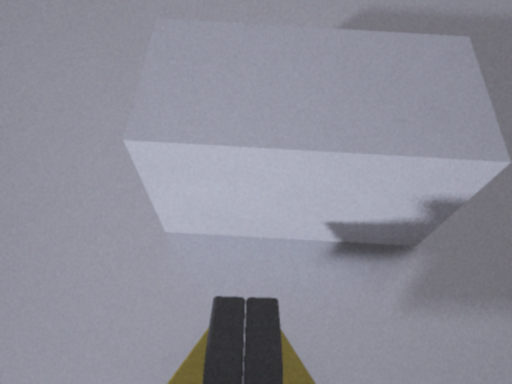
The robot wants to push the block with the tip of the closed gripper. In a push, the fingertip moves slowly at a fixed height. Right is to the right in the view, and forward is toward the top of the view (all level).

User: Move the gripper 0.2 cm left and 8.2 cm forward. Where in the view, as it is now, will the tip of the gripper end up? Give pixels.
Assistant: (242, 85)

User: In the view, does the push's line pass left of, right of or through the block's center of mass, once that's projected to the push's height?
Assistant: Left of it

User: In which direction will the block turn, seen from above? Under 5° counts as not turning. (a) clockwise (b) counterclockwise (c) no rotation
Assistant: a

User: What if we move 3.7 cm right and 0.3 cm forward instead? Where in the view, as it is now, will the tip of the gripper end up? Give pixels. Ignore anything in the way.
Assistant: (385, 312)
